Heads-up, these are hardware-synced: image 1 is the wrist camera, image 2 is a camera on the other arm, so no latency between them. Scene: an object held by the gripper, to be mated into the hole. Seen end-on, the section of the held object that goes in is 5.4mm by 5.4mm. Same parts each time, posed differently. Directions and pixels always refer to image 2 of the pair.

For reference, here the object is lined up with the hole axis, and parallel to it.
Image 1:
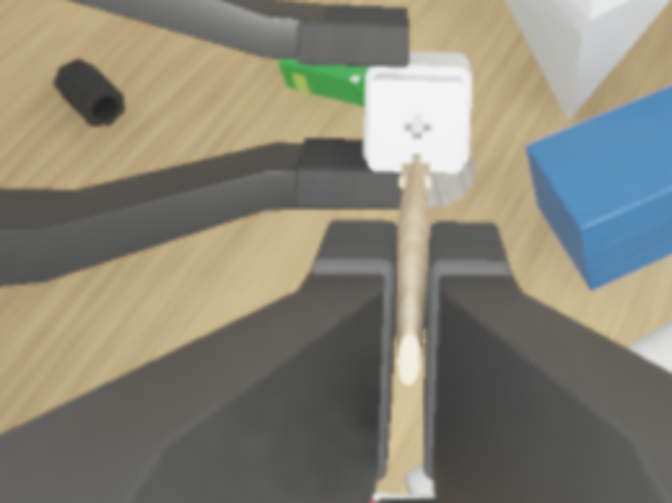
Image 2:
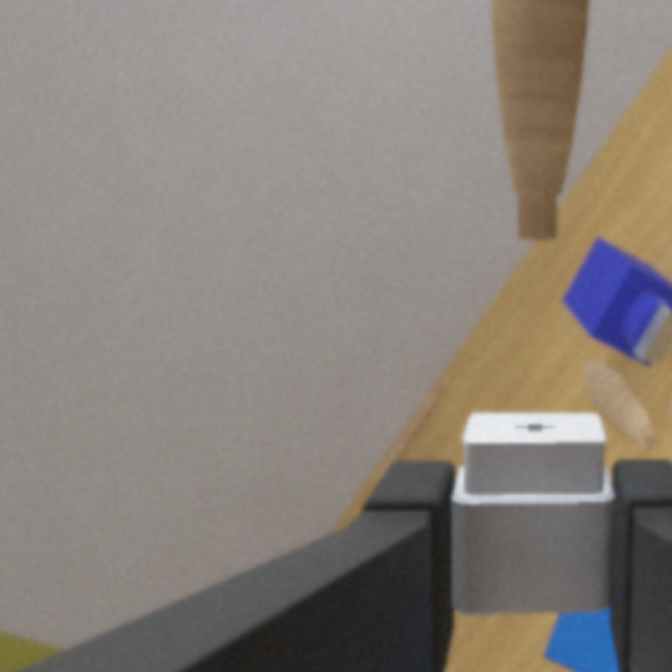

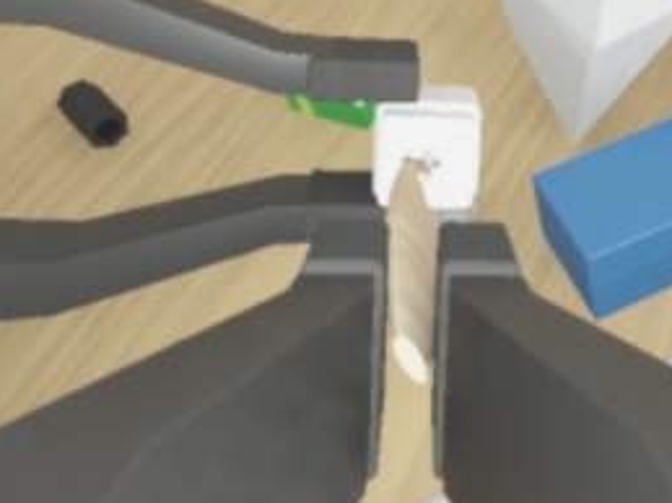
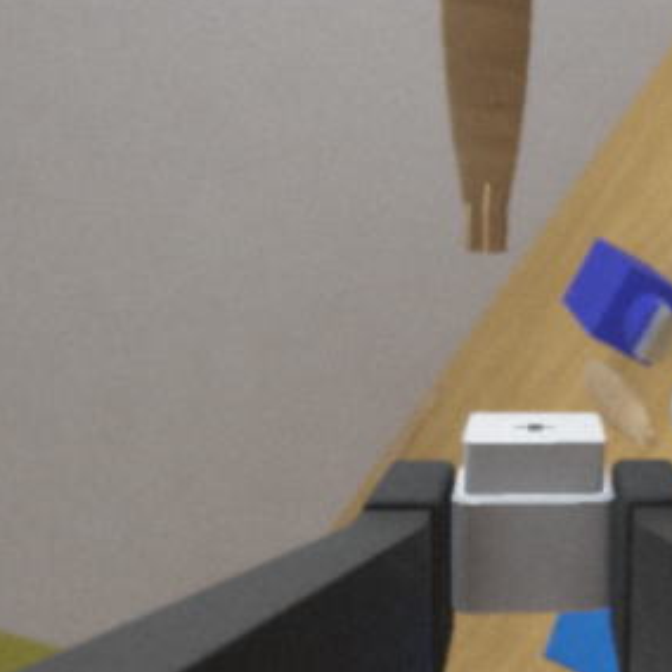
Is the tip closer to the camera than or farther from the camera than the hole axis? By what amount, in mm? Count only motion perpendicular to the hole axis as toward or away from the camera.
2.8 mm closer
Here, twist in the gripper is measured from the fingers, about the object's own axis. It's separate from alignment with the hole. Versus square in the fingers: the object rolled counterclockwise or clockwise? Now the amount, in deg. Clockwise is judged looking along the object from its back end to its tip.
28.8° counterclockwise
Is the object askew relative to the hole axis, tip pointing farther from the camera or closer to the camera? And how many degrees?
0.4° closer
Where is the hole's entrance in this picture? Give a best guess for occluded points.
(535, 427)
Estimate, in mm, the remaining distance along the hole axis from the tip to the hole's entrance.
25.5 mm

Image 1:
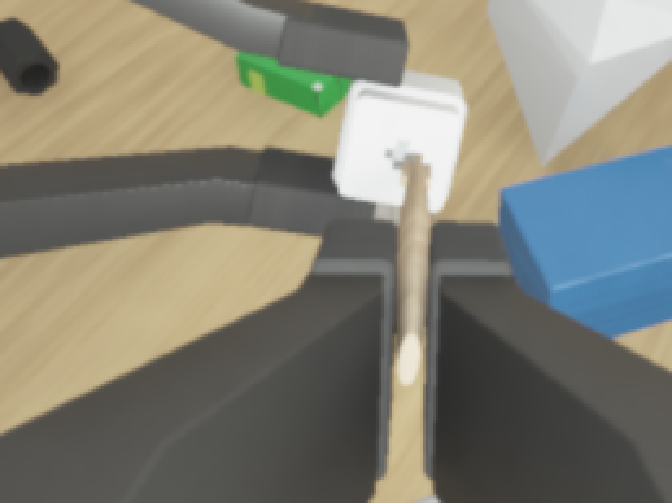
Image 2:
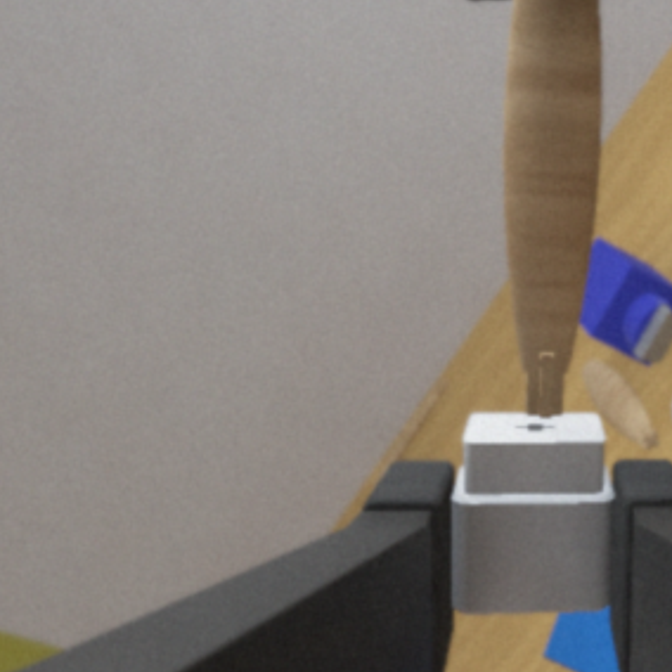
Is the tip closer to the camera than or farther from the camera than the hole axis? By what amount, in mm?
3.2 mm farther
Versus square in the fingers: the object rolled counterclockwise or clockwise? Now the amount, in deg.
4.8° clockwise
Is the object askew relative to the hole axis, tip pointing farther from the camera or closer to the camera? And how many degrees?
1.3° farther
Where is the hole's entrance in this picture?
(535, 427)
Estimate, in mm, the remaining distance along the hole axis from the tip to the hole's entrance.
1.2 mm

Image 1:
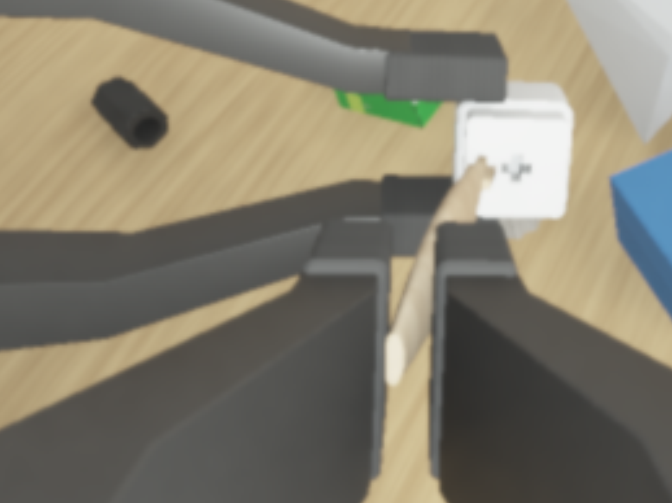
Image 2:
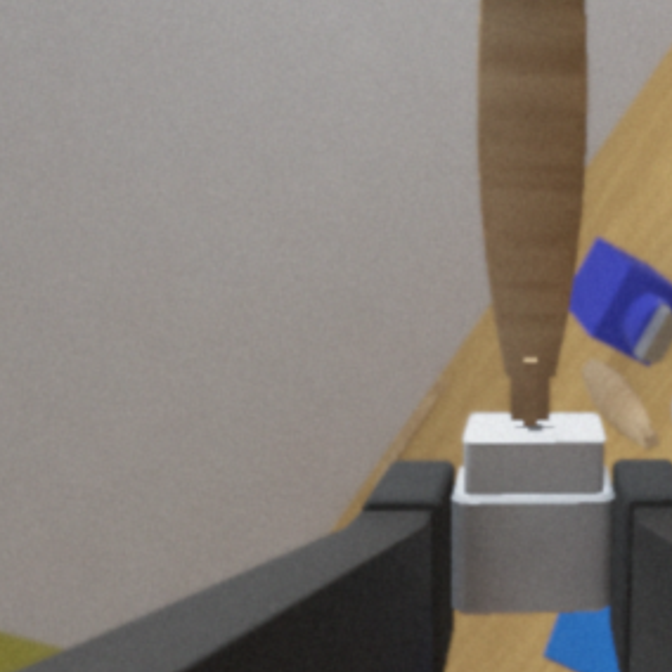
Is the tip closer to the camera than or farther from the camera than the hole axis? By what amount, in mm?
6.6 mm closer
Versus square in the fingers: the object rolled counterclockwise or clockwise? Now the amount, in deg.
0.0°
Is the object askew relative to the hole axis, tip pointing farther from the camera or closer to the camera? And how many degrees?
10.6° farther
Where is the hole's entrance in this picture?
(535, 427)
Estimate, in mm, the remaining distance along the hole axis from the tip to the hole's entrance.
2.5 mm

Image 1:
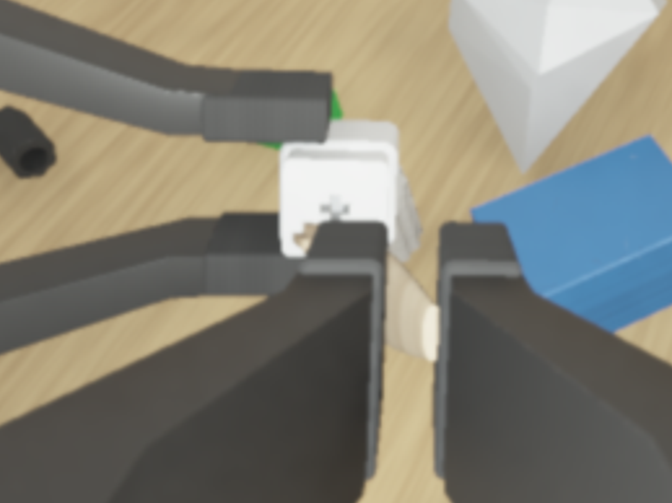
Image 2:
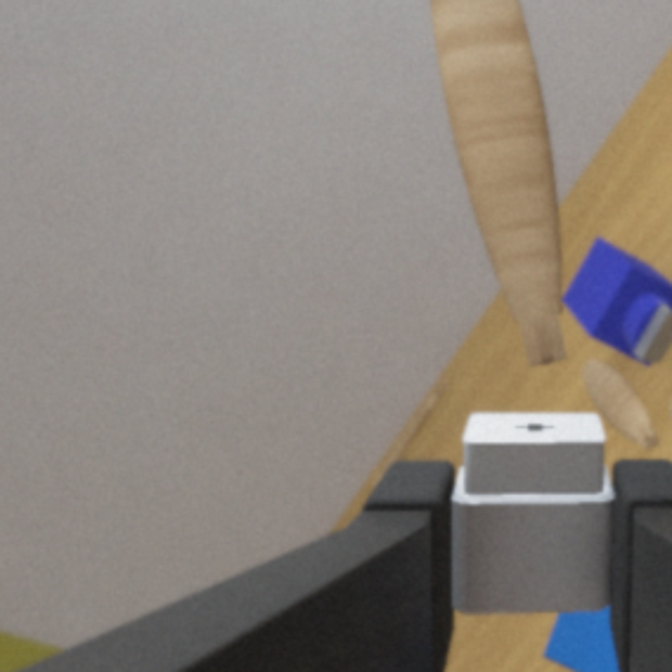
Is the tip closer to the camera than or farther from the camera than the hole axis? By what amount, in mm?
4.2 mm closer
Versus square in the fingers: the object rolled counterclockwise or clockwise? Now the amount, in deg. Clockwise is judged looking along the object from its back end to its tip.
1.4° counterclockwise
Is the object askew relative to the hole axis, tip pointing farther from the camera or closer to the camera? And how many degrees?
16.9° closer
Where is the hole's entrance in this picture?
(535, 427)
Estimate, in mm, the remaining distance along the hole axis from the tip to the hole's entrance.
10.3 mm
